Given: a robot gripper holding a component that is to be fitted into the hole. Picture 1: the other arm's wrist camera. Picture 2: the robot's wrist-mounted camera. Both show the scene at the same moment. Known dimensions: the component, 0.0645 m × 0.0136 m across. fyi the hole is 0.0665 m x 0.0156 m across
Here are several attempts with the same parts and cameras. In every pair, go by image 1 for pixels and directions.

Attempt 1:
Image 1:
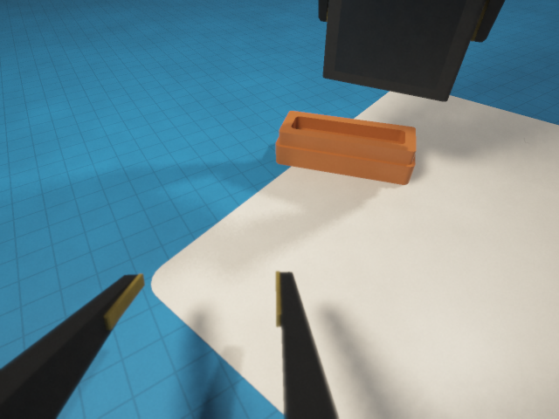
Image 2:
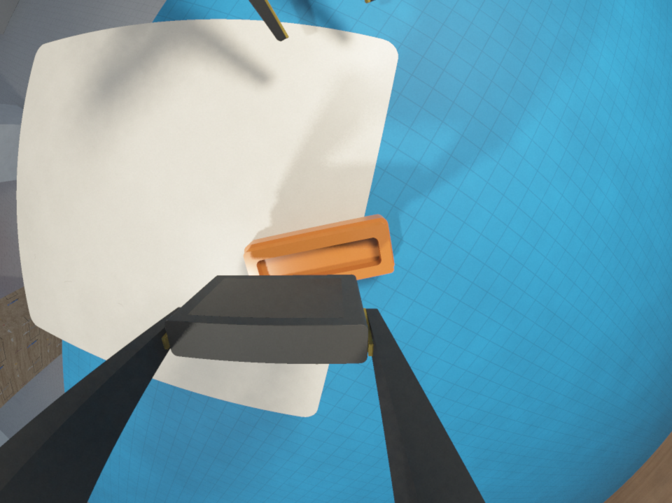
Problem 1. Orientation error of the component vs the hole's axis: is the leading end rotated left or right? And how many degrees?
0°
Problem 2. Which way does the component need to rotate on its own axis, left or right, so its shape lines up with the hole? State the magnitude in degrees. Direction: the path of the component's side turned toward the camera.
right, 11°
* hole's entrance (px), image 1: (347, 129)
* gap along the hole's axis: 29.0 mm

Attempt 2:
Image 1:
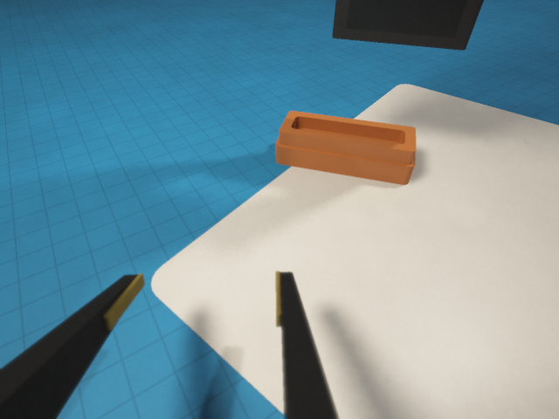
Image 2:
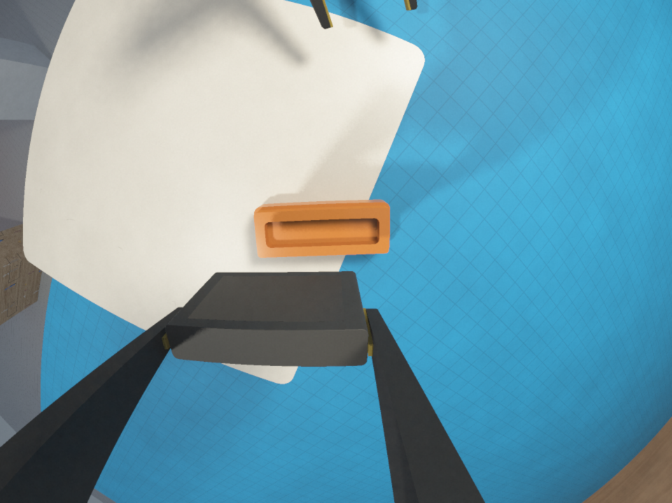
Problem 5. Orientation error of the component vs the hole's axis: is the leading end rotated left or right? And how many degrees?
0°
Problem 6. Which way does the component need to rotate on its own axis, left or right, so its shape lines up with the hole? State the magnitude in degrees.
right, 1°
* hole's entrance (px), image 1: (347, 129)
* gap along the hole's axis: 47.1 mm

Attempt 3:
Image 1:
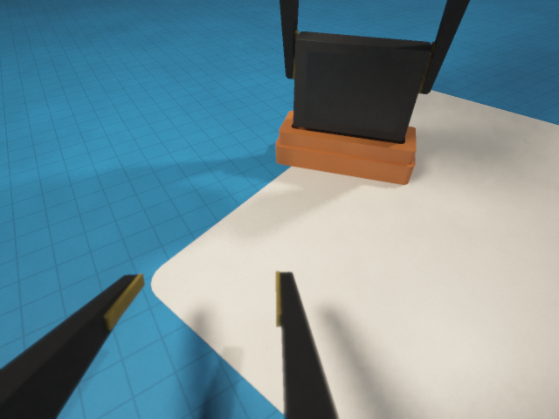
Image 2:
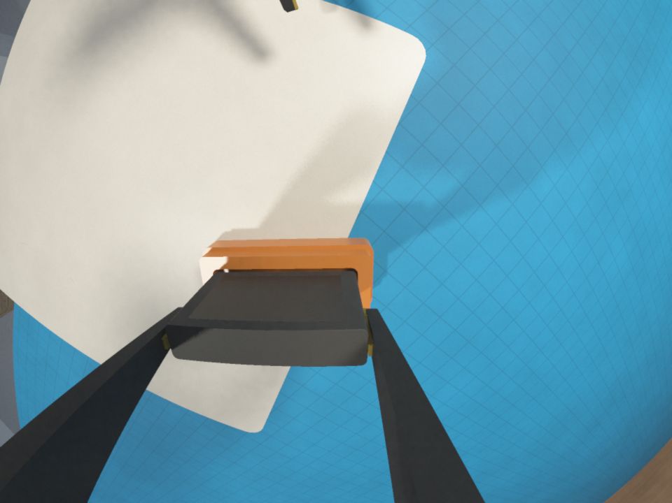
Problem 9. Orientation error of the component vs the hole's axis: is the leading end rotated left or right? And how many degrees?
0°
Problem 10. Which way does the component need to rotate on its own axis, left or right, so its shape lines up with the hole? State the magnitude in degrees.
0°
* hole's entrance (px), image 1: (347, 129)
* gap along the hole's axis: 1.1 mm

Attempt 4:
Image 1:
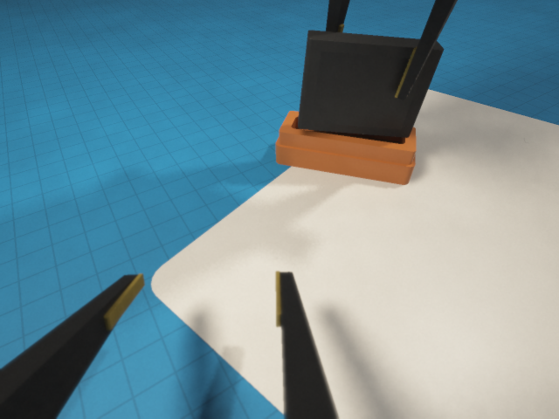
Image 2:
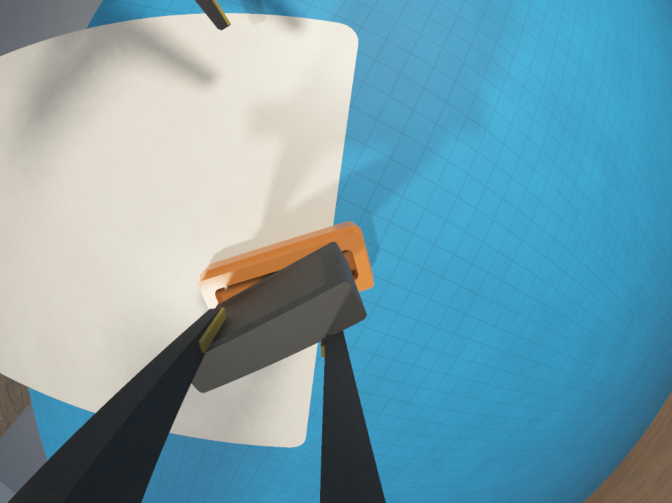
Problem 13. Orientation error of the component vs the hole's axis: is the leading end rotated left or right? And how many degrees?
left, 4°
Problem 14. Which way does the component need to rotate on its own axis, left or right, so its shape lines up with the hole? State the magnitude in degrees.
left, 13°
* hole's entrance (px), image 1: (347, 129)
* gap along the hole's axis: 2.2 mm

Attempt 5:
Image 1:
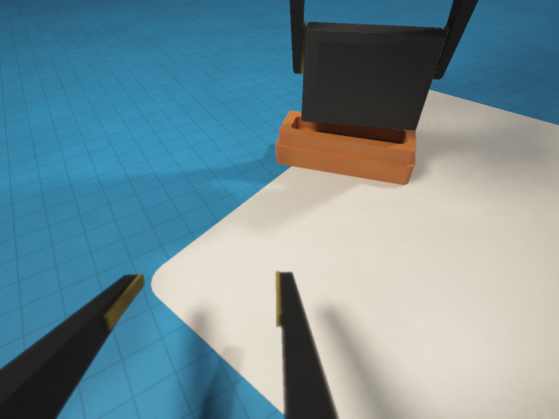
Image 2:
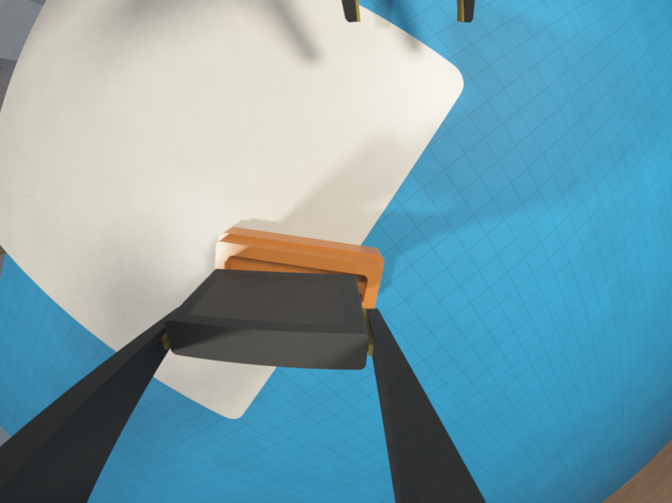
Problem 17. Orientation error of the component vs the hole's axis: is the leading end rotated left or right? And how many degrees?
0°
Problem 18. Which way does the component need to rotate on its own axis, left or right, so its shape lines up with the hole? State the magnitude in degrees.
left, 6°
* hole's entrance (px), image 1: (347, 129)
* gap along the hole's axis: 6.6 mm
